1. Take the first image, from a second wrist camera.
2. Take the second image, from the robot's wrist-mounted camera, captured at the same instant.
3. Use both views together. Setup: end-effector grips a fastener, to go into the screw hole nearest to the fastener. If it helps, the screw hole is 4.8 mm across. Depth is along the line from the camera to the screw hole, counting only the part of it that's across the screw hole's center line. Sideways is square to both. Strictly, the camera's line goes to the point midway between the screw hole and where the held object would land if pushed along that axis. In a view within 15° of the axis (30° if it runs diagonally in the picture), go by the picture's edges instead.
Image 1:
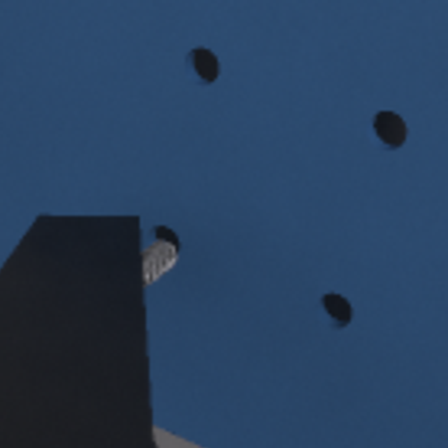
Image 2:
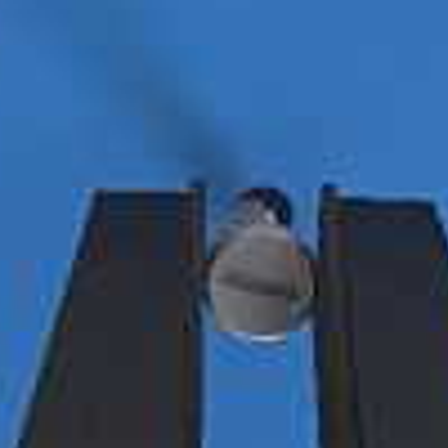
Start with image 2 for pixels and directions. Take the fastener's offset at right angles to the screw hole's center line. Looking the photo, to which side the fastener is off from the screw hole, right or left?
Left
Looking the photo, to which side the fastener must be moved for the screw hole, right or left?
Right
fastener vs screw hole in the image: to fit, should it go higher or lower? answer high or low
high
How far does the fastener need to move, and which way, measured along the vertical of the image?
0.6 mm toward the top
